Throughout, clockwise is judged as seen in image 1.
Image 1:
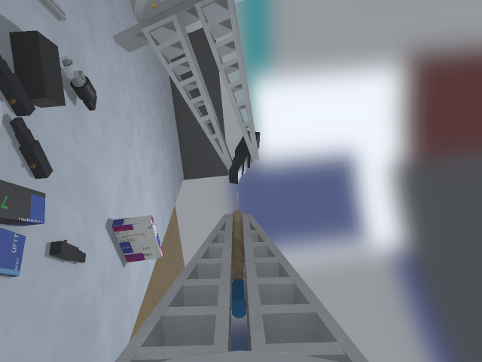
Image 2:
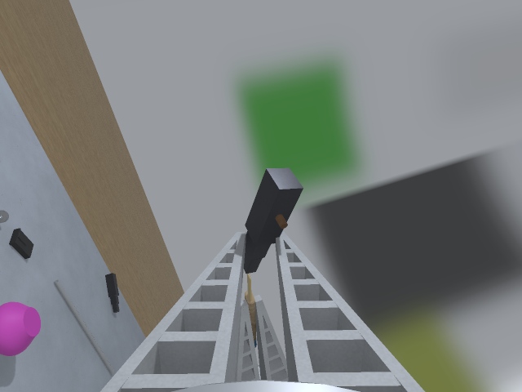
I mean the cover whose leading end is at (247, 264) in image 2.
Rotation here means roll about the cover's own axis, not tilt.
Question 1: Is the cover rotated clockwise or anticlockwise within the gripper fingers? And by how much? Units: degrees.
Clockwise, 23°
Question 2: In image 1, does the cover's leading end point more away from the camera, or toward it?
Toward
